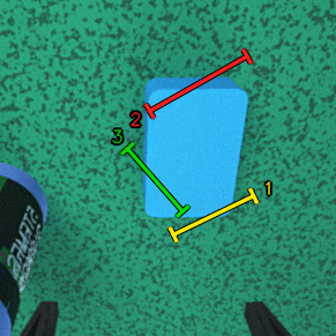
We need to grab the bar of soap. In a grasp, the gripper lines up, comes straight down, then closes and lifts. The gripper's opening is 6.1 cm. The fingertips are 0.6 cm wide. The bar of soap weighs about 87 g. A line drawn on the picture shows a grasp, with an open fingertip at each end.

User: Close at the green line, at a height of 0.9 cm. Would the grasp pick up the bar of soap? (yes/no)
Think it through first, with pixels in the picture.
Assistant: Open fingertips: [127, 148] and [182, 211]
Way in: clear.
The fingers overlap it by 1.6 cm from their tips.
They meet a corner or a slope.
That's too steep for friction to hold.
Answer: no
